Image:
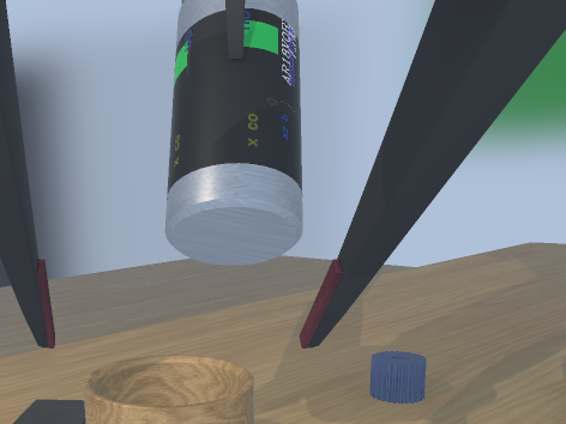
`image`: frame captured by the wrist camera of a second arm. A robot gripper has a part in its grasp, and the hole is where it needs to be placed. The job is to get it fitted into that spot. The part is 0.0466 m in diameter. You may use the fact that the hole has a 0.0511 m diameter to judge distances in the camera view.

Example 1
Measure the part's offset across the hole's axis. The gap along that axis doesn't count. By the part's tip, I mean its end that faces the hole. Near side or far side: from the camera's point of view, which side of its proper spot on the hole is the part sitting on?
Far side

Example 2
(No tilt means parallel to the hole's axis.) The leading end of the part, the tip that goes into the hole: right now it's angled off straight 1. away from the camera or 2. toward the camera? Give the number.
2

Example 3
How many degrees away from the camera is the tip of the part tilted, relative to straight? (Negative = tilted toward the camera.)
-34°

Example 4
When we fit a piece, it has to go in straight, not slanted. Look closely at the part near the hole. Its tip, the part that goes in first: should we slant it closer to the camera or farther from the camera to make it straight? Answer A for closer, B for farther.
B

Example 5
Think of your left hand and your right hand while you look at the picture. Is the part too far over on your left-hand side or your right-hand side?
It's too far over on the right-hand side.

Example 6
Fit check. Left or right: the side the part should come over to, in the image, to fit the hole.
Left

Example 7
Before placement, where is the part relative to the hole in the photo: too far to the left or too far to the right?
It's too far to the right.

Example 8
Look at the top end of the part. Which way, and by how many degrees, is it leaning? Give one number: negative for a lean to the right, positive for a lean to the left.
-3°

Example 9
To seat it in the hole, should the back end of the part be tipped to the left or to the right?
left
